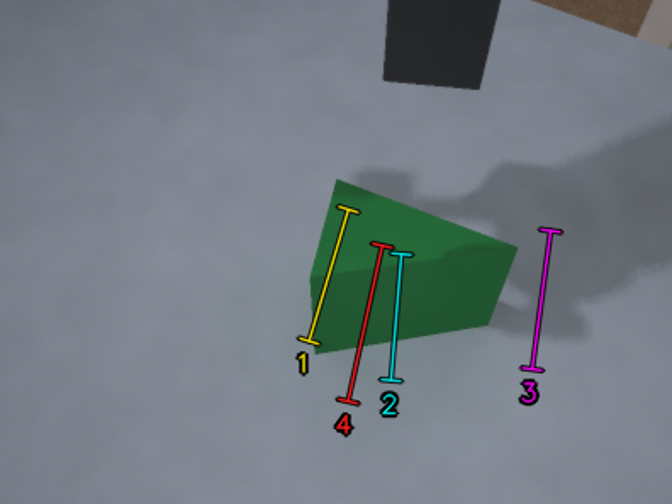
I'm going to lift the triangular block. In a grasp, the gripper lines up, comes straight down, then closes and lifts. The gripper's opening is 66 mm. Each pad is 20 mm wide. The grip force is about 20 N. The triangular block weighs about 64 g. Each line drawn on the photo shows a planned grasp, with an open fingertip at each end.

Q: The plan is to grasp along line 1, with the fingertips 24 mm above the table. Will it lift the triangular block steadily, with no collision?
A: Yes
